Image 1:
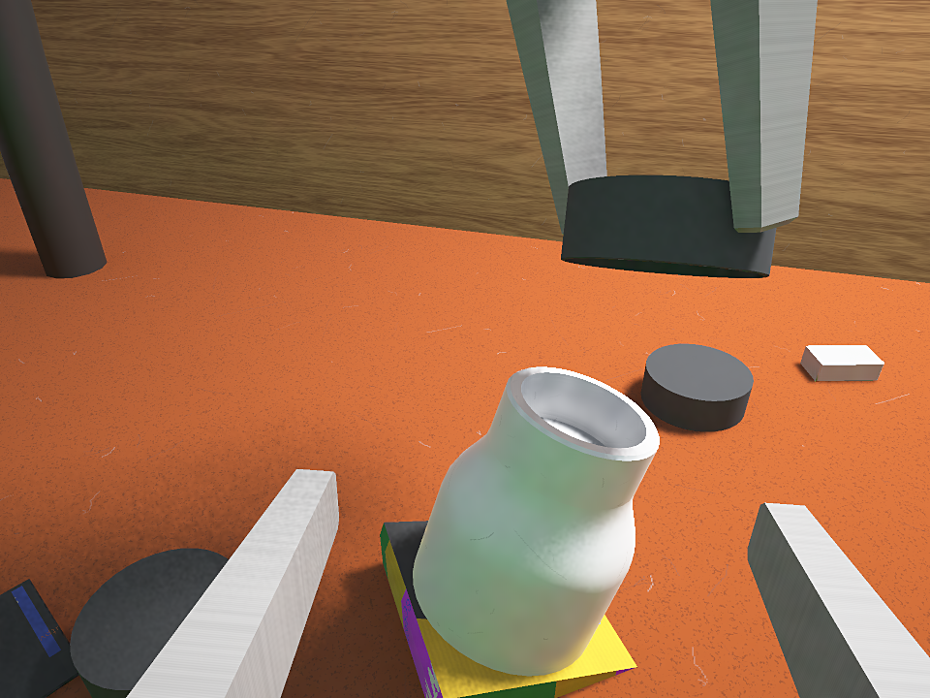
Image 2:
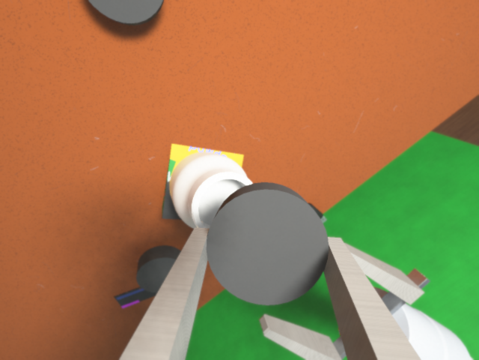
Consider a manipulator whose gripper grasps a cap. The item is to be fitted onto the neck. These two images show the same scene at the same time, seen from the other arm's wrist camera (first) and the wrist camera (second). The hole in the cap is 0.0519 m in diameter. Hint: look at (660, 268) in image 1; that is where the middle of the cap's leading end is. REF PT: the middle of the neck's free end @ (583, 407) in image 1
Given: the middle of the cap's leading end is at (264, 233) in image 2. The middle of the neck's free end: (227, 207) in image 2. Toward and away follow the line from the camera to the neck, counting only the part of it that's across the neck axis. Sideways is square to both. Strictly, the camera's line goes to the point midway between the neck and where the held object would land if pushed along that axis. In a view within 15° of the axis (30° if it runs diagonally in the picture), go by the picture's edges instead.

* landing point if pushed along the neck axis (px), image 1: (593, 417)
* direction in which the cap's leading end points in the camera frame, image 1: [-0.10, 0.99, 0.09]
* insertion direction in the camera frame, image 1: [-0.29, 0.86, 0.41]

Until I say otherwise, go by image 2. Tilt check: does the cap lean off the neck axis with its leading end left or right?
right

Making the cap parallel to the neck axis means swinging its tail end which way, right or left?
right
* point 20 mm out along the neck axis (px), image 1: (607, 352)
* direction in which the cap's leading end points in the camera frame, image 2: [0.07, -0.15, 0.99]
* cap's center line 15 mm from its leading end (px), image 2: (265, 244)
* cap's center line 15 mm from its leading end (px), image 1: (667, 213)
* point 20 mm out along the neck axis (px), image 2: (236, 216)
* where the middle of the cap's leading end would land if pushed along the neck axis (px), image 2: (234, 207)

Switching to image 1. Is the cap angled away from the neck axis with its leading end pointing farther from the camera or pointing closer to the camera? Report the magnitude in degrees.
closer, 16°
